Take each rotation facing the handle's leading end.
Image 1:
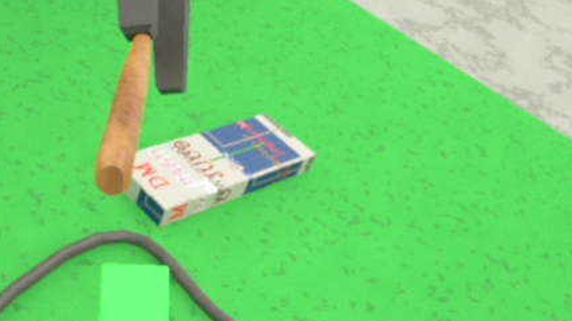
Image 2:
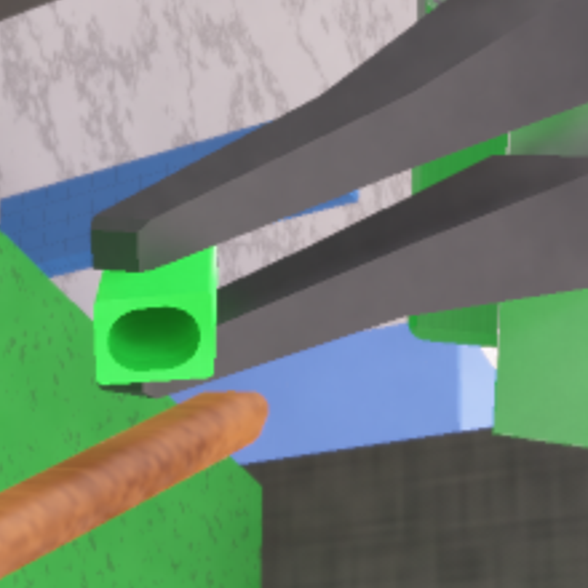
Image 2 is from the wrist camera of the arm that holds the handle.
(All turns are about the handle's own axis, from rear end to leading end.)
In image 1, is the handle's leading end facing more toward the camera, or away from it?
toward
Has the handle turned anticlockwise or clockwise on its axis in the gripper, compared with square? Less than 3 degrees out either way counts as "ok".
clockwise
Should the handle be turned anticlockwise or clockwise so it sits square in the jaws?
anticlockwise
